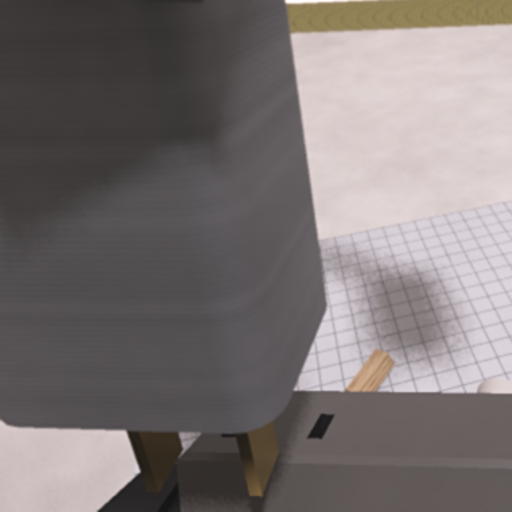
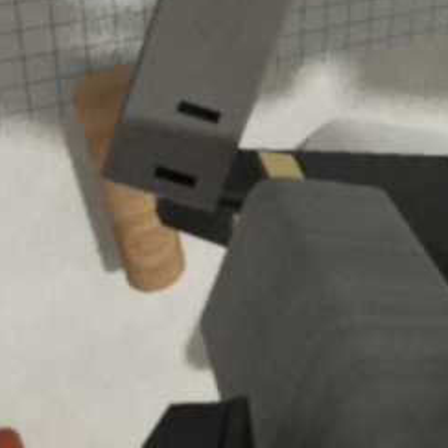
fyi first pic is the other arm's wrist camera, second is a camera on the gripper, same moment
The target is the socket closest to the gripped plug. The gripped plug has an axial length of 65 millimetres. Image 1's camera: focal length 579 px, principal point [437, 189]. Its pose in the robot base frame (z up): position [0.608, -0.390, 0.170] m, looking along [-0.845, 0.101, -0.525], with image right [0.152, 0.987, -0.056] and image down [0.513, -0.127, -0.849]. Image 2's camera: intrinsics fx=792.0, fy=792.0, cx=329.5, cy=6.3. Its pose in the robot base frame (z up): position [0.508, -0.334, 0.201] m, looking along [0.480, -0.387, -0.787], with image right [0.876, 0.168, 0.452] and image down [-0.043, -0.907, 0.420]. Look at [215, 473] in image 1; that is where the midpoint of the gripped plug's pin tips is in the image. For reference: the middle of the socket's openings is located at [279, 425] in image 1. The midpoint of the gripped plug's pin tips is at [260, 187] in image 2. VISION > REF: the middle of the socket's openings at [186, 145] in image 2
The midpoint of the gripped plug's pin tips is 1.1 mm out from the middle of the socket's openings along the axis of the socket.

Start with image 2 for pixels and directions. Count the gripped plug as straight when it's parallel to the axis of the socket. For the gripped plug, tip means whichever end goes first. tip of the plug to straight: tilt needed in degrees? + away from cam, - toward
+3°
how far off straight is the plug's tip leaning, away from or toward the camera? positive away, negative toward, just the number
-3°
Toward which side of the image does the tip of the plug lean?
Left
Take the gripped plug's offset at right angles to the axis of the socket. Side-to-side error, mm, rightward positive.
13.1 mm
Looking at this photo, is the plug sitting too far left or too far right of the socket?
It's sitting too far right.
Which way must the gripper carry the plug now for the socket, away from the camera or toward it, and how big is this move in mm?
Toward the camera, 5.6 mm.
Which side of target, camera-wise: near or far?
Far.
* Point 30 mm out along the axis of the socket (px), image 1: [267, 225]
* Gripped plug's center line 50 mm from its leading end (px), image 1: [108, 74]
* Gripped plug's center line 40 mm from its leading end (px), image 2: [345, 372]
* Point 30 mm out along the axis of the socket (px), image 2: [159, 255]
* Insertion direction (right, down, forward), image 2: [-0.05, -0.32, 0.95]
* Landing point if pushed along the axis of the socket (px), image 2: [260, 184]
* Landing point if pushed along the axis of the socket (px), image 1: [216, 482]
